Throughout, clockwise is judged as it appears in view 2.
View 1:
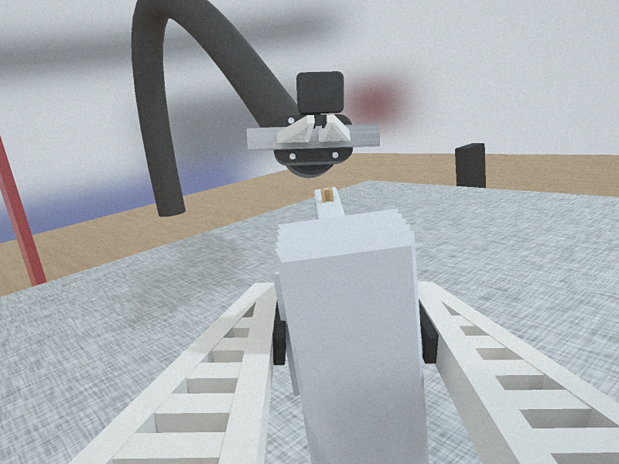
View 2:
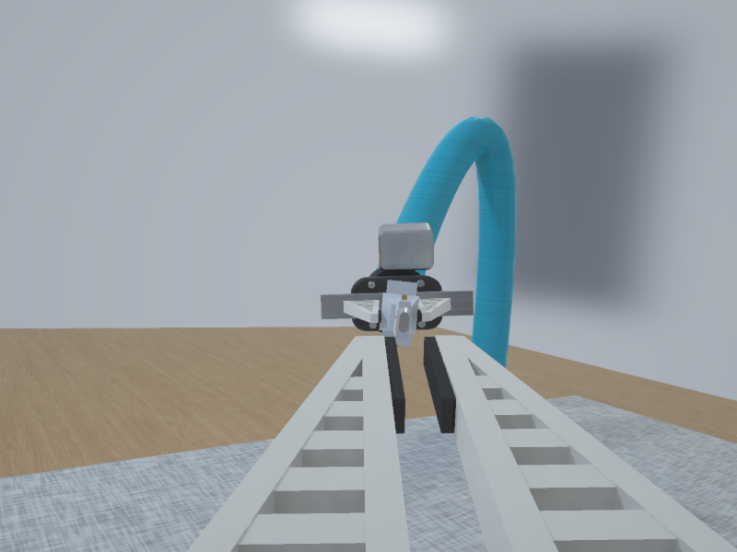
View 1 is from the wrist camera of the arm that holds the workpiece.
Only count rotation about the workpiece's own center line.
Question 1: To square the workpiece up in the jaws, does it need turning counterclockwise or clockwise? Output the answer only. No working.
counterclockwise
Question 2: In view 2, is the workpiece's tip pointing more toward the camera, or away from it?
toward
